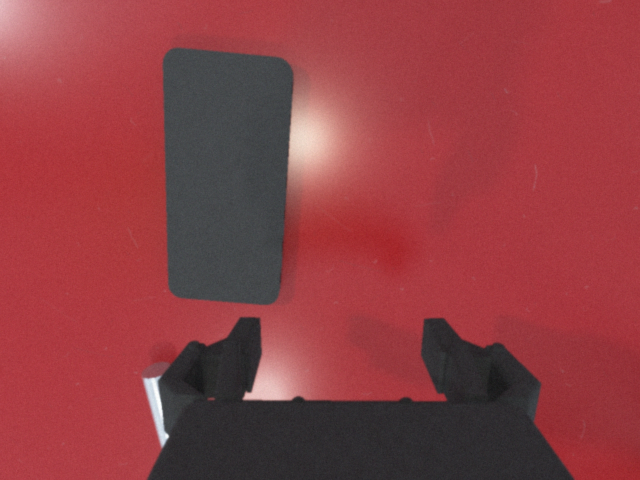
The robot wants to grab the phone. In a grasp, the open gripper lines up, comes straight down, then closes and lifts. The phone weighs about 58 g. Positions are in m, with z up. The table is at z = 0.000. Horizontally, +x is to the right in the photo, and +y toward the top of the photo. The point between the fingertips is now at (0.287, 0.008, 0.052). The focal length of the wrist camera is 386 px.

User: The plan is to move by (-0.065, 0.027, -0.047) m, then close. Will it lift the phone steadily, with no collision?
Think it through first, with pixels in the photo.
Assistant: Open fingertips: (160, 252) and (293, 252)
Their height above the table: 0.005 m
Way in: clear.
The fingers overlap it by 0.004 m from their tips.
Width at the pads: 0.066 m
Once gripped, the pads press on it about 5° from head-on.
Weight: about 58 g
Center of mass: (227, 187), 0.038 m horizontally from the middle of where it's gripped
The pads can hold that.
Answer: Yes

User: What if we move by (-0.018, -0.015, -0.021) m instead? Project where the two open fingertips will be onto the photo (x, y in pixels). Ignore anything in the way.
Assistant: (235, 340) and (377, 341)

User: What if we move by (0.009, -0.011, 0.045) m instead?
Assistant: (267, 422) and (472, 423)

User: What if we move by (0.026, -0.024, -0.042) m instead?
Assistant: (315, 335) and (443, 336)

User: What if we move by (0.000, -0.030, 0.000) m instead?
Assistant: (263, 387) and (417, 389)

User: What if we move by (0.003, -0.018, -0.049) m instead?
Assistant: (279, 320) and (405, 321)

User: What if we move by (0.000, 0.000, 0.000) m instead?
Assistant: (261, 336) and (421, 337)

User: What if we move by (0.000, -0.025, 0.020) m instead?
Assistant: (257, 407) and (428, 408)

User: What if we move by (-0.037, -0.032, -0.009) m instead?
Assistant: (195, 380) and (342, 381)
